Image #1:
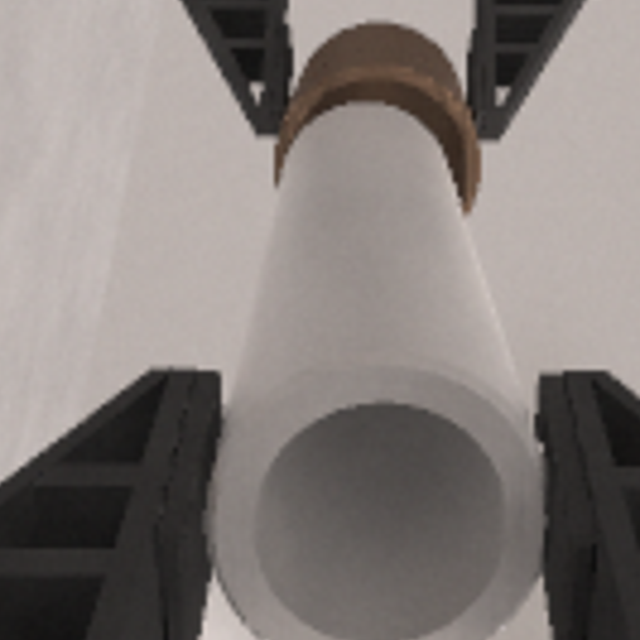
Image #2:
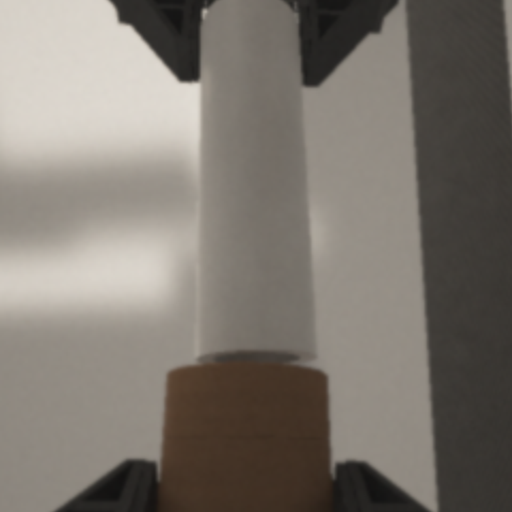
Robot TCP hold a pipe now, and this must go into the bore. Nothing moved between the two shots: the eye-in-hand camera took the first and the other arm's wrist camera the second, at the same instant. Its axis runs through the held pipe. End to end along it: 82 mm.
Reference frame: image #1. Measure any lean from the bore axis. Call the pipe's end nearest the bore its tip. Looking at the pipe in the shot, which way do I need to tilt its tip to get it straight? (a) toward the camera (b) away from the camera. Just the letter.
a

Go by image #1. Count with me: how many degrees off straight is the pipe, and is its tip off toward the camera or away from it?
2 degrees, away from the camera.

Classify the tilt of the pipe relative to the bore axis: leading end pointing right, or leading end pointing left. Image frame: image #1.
left

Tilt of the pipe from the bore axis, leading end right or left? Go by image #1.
left

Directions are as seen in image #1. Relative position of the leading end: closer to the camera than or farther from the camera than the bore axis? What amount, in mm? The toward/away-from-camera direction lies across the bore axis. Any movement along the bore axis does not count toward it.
farther, 2 mm

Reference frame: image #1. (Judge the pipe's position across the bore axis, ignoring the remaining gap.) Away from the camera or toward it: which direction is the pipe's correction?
Toward the camera.

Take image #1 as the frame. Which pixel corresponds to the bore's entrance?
(377, 167)

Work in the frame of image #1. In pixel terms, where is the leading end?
(365, 185)

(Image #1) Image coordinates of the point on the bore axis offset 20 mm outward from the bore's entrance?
(376, 213)

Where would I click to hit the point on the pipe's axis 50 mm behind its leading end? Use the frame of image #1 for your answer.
(371, 329)

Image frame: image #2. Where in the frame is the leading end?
(256, 359)

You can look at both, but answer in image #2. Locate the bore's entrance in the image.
(247, 374)

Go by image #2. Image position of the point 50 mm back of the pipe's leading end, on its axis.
(252, 142)

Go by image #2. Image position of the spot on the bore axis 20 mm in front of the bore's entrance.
(249, 278)

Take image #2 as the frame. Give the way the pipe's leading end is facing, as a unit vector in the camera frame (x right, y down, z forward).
[0.02, 0.95, -0.30]

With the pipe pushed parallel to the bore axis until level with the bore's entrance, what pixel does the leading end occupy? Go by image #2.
(256, 376)

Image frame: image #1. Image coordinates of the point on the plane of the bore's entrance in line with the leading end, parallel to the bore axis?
(365, 177)

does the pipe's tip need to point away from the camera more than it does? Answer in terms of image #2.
no

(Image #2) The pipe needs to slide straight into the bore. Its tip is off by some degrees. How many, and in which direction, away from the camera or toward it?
2 degrees, away from the camera.

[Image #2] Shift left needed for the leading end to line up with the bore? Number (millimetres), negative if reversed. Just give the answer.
2
